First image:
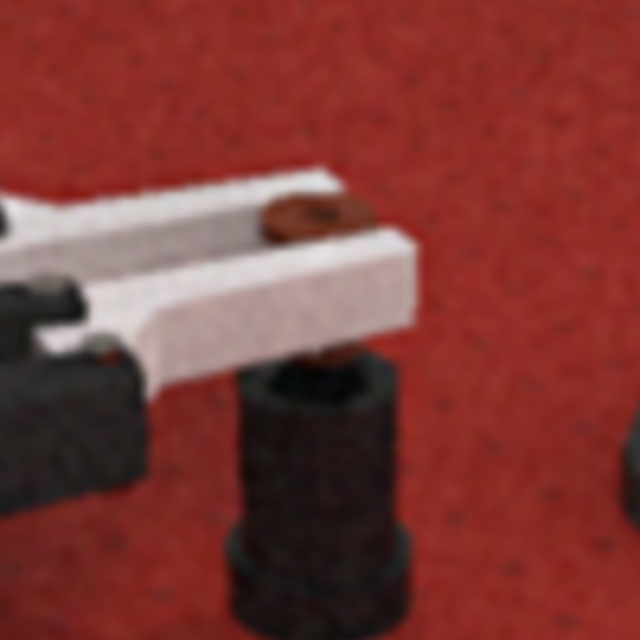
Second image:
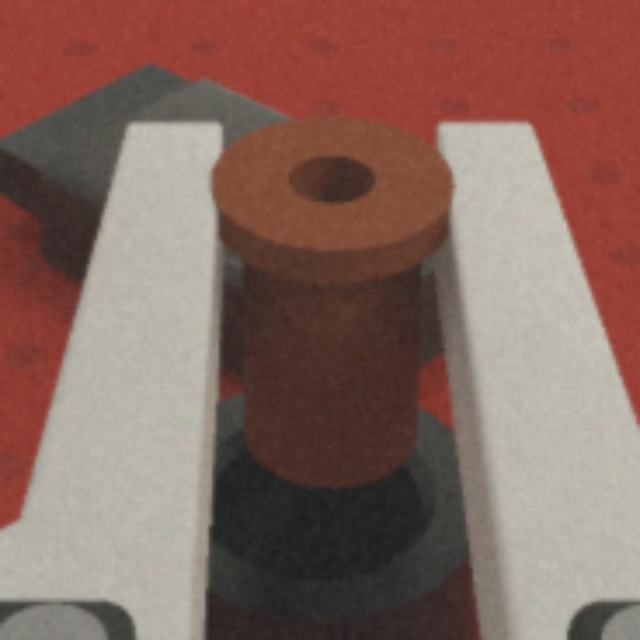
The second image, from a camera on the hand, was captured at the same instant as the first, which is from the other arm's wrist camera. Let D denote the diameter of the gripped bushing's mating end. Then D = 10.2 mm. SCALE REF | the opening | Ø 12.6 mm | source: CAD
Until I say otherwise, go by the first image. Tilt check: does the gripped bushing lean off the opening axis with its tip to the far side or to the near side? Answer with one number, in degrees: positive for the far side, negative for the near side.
0
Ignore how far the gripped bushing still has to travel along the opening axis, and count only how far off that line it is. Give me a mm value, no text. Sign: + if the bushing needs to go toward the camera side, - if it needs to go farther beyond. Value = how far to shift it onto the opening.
-0.8
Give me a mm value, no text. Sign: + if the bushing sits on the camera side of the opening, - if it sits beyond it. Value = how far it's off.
0.8
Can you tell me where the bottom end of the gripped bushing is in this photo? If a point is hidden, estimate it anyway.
(319, 345)
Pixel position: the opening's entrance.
(317, 376)
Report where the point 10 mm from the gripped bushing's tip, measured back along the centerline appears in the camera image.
(318, 267)
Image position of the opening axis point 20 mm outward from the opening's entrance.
(315, 220)
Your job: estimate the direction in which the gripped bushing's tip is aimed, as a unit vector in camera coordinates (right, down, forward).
[-0.05, 0.77, 0.63]
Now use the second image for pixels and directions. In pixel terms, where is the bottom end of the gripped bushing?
(330, 426)
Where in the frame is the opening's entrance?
(316, 490)
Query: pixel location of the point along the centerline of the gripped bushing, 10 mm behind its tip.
(331, 278)
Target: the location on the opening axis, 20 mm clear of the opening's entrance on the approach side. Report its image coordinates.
(317, 194)
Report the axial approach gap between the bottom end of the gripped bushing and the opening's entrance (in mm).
4.6 mm
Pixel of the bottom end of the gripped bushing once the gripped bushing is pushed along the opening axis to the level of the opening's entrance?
(330, 491)
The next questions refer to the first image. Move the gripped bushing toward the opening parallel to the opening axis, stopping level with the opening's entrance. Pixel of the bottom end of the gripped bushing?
(319, 379)
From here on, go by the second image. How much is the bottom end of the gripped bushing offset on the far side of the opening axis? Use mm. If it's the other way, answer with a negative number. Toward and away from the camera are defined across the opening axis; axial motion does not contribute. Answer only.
-0.1
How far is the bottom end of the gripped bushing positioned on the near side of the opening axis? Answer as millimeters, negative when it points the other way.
0.1
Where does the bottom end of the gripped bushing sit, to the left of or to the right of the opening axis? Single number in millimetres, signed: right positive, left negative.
0.8
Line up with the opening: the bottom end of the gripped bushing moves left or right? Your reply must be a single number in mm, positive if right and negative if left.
-0.8
